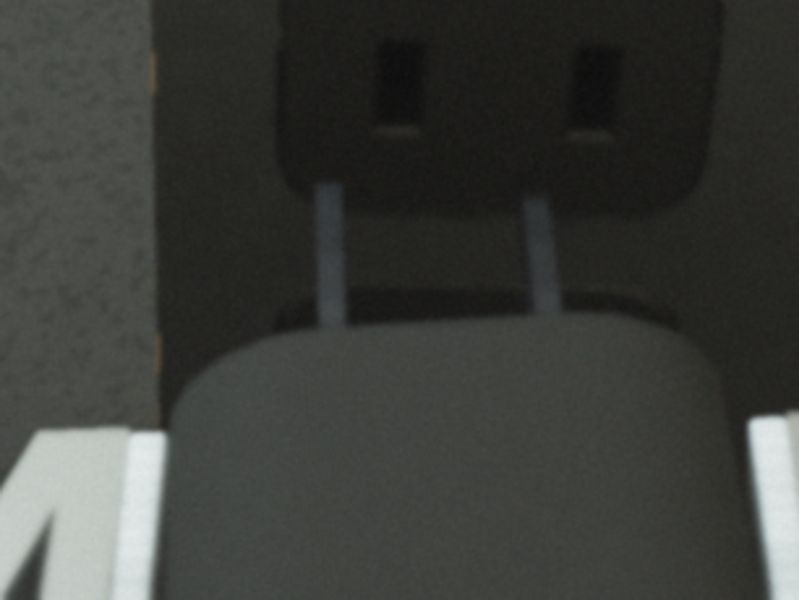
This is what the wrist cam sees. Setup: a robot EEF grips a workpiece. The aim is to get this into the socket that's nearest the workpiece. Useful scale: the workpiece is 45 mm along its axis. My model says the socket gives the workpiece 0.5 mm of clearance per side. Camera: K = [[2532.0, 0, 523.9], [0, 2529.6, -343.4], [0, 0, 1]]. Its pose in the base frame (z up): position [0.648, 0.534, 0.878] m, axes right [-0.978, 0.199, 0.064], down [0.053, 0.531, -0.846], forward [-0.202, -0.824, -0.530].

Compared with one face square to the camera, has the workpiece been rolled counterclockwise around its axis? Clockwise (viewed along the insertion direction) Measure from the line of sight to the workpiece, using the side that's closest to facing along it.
no

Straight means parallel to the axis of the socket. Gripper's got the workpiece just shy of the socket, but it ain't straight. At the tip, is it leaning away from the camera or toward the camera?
Toward

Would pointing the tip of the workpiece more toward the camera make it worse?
Yes

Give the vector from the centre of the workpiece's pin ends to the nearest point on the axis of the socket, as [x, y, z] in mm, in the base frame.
[-4.2, 0.7, 3.1]

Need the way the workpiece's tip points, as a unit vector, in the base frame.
[-0.11, -0.99, 0.04]

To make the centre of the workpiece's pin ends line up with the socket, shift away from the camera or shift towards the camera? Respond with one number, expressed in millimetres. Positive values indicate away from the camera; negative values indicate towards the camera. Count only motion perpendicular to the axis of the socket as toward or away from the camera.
-2.8

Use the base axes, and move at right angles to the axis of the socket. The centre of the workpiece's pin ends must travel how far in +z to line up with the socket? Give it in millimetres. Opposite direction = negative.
3.1

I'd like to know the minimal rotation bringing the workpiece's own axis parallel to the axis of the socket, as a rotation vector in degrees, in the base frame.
[2, 0, -3]

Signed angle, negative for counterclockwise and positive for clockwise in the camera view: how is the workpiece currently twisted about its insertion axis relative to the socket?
-3°

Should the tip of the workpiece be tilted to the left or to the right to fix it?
The tip should be tilted to the right.

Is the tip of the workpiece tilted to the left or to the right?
The tip is tilted to the left.

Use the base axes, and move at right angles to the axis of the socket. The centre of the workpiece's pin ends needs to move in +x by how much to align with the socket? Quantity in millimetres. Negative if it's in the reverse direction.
-4.2
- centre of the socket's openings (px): [497, 91]
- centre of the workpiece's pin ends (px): [430, 208]
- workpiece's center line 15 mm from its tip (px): [445, 399]
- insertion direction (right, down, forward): [-0.03, -0.53, 0.85]
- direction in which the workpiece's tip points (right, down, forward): [-0.09, -0.56, 0.82]
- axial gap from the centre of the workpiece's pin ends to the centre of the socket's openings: 7.6 mm
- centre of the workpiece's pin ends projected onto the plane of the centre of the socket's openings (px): [430, 125]
